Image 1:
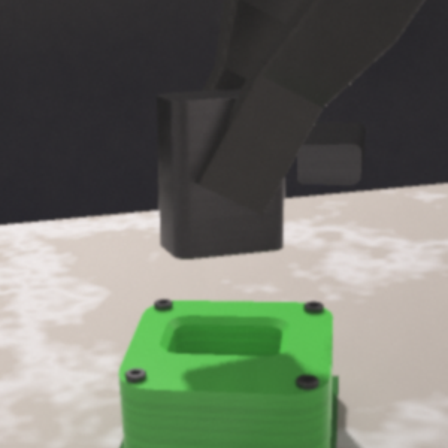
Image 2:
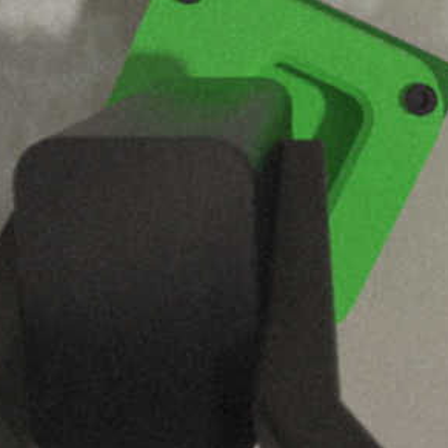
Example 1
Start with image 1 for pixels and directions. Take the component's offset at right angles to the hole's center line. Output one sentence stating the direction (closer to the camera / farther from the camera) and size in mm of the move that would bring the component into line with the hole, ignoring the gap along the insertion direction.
Move it 3.2 mm farther from the camera.
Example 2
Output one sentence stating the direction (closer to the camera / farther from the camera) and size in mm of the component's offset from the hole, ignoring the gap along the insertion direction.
The component is 3.2 mm closer to the camera.
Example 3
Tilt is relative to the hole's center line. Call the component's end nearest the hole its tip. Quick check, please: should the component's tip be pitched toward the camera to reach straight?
No
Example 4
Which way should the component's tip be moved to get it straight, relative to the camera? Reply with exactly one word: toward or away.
away
